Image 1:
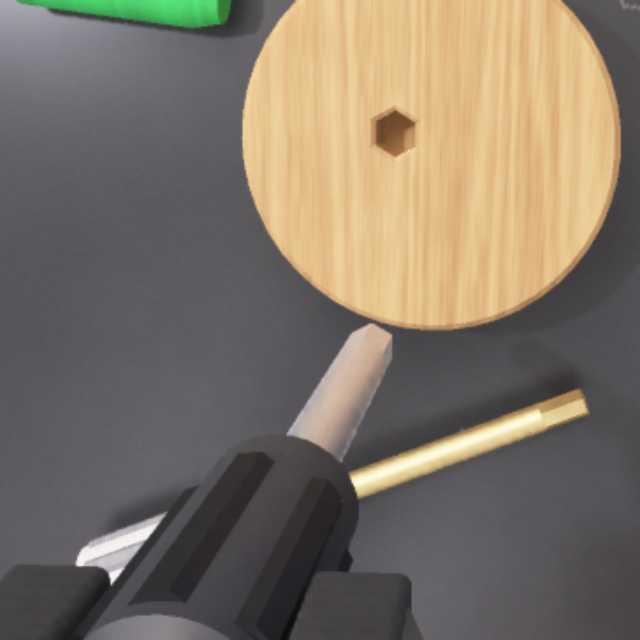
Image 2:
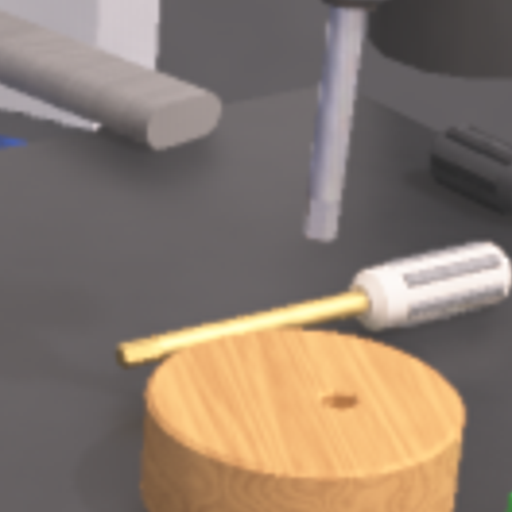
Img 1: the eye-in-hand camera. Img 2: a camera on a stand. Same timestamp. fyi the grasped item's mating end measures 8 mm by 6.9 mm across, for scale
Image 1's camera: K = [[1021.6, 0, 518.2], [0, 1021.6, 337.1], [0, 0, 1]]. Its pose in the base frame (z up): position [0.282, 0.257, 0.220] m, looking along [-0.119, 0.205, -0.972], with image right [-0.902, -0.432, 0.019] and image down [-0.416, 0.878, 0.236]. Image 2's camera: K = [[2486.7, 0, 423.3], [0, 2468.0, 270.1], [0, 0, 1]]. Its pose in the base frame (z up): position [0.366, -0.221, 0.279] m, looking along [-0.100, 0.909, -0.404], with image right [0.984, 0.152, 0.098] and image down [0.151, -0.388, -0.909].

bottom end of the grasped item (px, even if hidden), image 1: (372, 344)
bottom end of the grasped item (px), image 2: (318, 236)
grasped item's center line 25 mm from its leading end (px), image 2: (331, 134)

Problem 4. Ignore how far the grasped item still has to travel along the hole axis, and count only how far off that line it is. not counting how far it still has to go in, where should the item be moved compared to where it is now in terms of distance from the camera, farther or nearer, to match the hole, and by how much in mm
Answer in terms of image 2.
nearer, 34 mm

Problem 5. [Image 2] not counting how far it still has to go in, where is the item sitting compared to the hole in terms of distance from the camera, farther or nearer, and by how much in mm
farther, 34 mm

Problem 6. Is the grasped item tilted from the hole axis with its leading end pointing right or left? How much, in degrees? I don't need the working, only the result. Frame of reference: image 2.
left, 2.0°

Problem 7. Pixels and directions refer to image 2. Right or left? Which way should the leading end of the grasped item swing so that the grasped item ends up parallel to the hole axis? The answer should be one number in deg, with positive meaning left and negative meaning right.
-2.0
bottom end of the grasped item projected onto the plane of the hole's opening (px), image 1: (388, 313)

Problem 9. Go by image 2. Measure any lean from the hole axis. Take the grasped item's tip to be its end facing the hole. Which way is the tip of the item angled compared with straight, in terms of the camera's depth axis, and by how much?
Toward the camera, 5.2°

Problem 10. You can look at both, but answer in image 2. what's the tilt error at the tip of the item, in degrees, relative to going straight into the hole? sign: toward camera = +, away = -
+5.2°
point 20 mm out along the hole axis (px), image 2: (345, 319)
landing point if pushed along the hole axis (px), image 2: (310, 332)
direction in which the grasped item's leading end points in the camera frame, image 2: [-0.13, 0.94, 0.32]
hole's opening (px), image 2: (338, 399)
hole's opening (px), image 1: (395, 134)

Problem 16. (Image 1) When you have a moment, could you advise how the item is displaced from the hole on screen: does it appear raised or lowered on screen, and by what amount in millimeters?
Lowered, 34 mm

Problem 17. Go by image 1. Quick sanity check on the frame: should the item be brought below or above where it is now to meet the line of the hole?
Above
